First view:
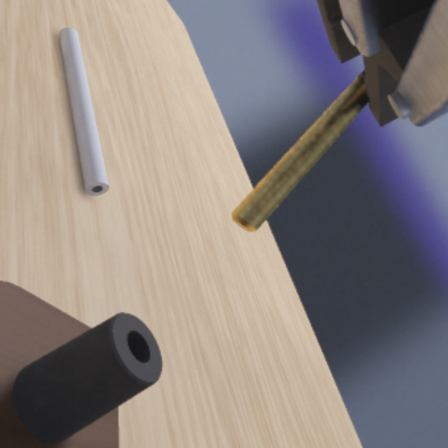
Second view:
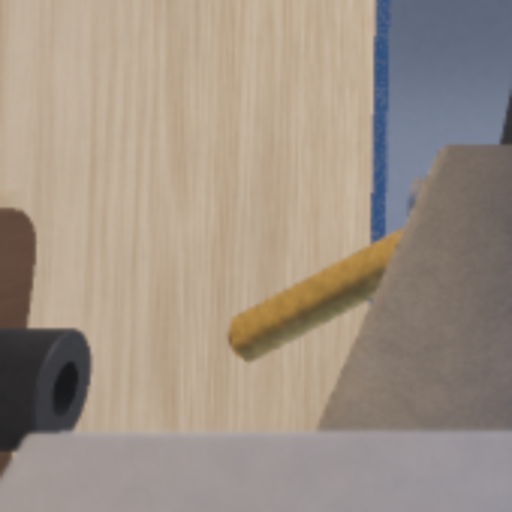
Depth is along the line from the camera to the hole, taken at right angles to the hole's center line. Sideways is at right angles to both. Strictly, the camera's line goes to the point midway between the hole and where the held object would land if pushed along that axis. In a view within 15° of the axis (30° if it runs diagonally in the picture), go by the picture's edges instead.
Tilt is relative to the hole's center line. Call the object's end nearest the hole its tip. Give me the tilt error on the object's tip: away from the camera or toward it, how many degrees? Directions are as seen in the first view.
Toward the camera, 17°
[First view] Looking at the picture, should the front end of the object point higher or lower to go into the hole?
higher
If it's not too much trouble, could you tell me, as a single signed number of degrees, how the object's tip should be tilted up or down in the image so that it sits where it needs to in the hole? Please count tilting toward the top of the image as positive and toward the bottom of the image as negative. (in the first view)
+22°
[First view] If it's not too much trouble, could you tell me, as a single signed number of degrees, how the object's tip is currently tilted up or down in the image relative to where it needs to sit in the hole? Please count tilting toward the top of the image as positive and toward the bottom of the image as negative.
-22°
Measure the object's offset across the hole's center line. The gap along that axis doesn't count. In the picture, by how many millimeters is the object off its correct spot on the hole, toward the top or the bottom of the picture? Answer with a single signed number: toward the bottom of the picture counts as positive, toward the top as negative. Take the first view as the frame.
-10.9 mm
